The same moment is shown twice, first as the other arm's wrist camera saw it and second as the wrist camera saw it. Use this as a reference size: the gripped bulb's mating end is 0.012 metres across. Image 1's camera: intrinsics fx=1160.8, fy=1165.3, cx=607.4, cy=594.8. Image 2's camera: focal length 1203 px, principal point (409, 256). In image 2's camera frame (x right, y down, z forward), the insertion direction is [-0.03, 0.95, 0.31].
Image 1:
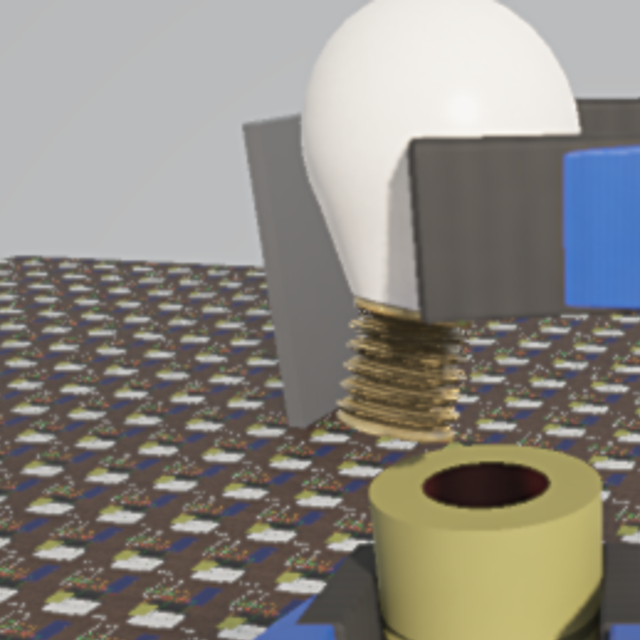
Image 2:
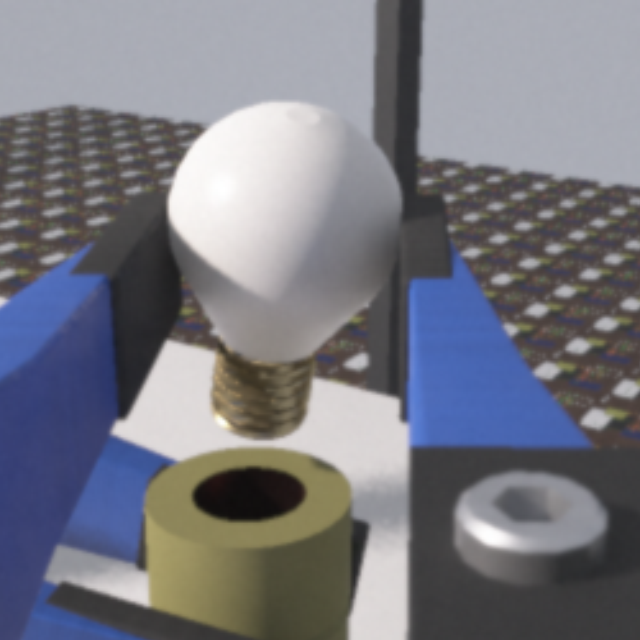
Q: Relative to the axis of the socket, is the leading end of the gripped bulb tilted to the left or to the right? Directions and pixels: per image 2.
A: Left
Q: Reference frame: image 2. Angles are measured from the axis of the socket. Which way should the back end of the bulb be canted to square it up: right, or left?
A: It should be canted left.
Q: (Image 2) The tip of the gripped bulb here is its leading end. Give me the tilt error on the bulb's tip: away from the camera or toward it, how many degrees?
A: Away from the camera, 15°
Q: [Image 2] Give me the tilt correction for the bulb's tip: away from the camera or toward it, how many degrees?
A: Toward the camera, 15°
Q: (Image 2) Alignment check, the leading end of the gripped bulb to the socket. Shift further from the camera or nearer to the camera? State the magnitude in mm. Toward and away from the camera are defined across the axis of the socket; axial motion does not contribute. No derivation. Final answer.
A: Nearer, 8.5 mm
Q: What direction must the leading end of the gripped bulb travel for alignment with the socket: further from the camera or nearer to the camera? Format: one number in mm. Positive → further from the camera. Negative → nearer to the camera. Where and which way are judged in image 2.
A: -8.5
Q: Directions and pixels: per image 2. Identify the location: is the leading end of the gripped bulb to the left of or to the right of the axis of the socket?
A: Right
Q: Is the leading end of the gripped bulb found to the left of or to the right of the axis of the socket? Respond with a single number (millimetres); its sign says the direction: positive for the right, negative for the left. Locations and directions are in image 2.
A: +1.1
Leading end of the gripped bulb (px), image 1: (395, 429)
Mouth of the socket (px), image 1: (486, 484)
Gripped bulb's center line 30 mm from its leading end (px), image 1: (448, 107)
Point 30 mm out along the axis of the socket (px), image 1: (470, 173)
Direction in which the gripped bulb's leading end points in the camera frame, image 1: [-0.21, 0.94, 0.26]
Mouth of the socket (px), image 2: (249, 493)
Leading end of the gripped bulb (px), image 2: (258, 410)
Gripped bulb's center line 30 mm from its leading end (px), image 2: (290, 195)
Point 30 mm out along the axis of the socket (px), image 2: (246, 244)
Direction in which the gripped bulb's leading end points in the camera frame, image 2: [-0.18, 0.83, 0.52]
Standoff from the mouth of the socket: 6.5 mm
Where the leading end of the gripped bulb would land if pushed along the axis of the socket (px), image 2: (258, 458)
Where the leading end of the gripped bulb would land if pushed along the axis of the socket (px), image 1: (401, 490)
